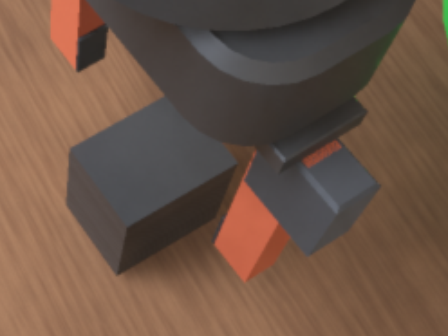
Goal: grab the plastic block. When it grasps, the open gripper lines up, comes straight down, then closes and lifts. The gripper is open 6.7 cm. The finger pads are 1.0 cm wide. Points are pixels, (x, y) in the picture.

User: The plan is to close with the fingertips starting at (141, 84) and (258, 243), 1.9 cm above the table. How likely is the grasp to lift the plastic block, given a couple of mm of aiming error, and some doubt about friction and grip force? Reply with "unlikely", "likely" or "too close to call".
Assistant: likely
